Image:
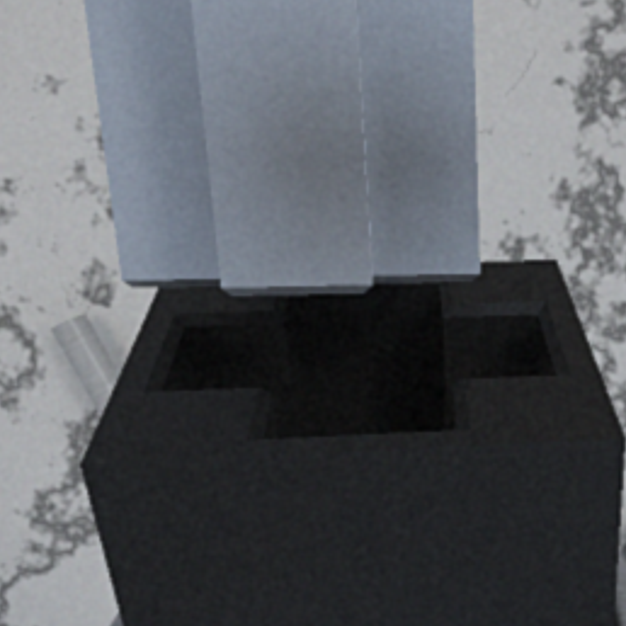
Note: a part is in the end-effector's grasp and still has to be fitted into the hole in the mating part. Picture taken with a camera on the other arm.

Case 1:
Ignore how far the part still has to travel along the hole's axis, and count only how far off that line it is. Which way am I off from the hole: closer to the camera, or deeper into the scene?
Deeper into the scene.

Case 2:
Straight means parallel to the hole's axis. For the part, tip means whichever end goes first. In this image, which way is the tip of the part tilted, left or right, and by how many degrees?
Left, 2 degrees

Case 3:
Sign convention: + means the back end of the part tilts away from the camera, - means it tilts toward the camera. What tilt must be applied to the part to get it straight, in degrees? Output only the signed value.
-15

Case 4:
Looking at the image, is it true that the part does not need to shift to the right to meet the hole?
No
